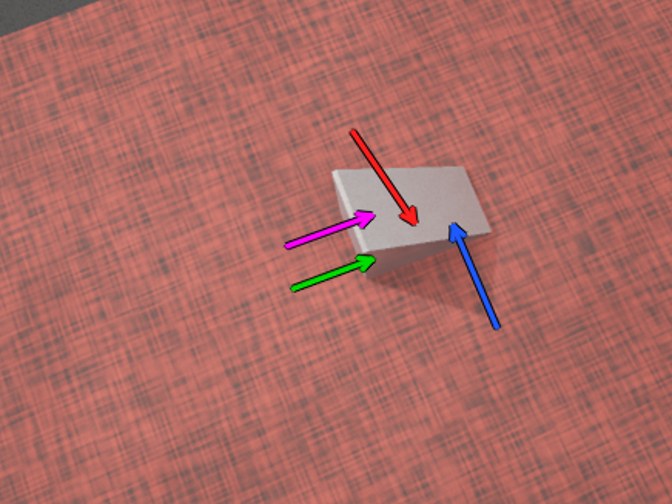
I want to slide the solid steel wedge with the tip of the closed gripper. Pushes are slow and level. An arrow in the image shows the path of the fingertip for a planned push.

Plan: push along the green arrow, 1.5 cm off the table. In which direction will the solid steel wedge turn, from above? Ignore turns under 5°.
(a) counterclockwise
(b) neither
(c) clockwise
a
